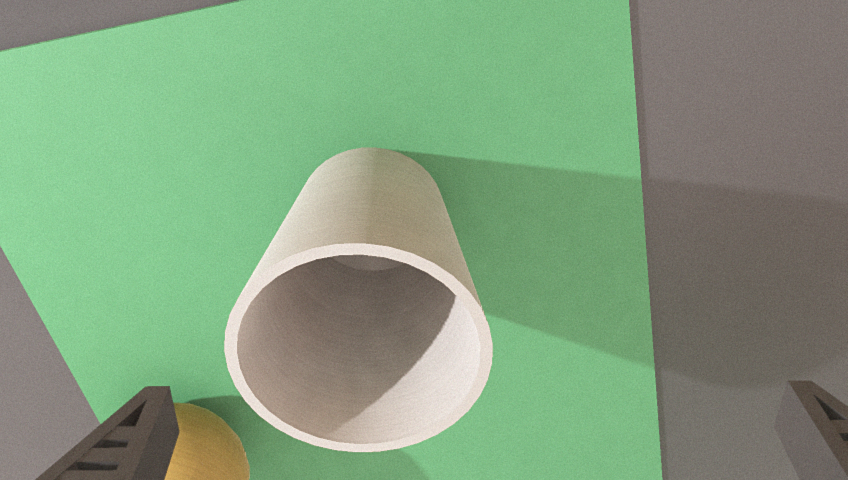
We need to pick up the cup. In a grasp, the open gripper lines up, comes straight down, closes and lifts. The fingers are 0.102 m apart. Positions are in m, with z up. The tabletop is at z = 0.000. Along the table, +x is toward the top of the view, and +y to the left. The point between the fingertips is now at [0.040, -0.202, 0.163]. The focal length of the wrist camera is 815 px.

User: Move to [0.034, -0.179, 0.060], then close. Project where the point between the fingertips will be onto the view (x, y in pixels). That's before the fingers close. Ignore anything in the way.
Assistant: [370, 166]

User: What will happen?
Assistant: The fingers miss it, and close on air.

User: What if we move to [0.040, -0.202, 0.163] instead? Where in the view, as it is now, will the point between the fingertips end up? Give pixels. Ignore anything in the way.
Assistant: [480, 406]
